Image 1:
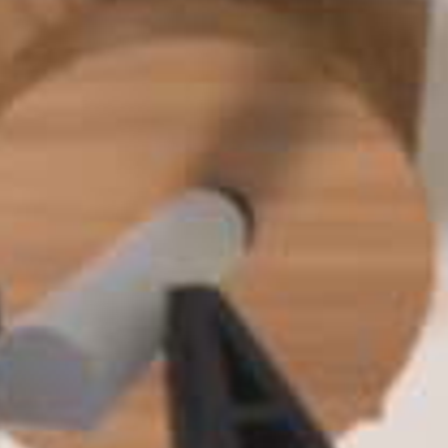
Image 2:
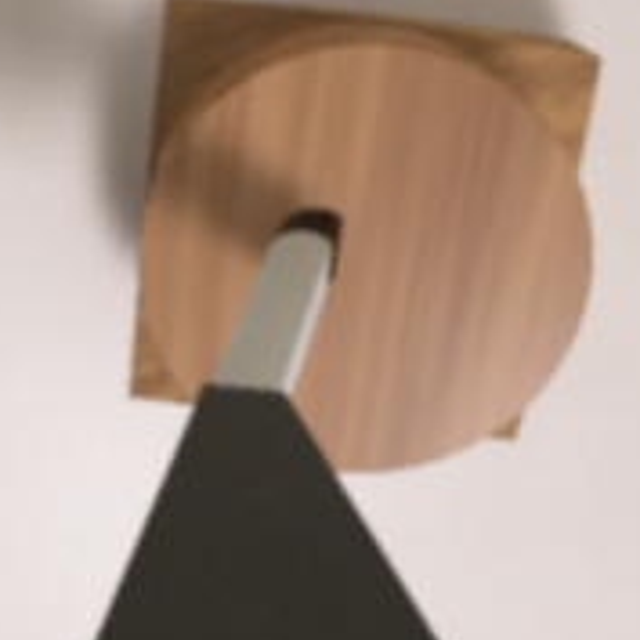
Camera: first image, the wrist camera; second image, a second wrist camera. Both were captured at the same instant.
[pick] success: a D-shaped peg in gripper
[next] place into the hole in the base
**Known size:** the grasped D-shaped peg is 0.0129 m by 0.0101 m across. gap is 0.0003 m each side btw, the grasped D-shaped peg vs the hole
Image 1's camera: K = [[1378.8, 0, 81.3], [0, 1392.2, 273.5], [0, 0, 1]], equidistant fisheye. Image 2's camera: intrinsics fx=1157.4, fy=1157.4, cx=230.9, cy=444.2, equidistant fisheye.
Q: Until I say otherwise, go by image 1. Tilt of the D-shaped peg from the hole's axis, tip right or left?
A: right

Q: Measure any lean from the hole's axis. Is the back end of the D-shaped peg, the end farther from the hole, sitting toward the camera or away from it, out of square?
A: Toward the camera

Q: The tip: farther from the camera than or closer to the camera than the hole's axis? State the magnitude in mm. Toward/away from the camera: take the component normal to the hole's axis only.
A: closer, 1.9 mm

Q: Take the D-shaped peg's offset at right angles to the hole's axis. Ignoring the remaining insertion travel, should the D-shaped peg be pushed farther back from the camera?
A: Yes.
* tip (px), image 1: [202, 232]
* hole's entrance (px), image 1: [210, 227]
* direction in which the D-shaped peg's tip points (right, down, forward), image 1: [0.30, -0.24, 0.92]
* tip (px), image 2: [305, 264]
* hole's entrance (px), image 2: [315, 246]
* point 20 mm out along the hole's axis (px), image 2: [323, 288]
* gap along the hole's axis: 4.9 mm
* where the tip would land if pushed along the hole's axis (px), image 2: [304, 254]
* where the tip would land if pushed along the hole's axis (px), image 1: [199, 217]

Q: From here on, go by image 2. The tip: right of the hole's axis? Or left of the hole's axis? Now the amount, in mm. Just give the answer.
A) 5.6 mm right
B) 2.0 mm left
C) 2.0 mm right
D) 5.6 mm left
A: B

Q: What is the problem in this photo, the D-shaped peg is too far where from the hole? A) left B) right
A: A

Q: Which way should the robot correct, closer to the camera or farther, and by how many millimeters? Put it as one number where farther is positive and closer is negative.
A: -1.2 mm

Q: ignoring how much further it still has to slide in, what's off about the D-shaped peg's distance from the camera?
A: it's too far
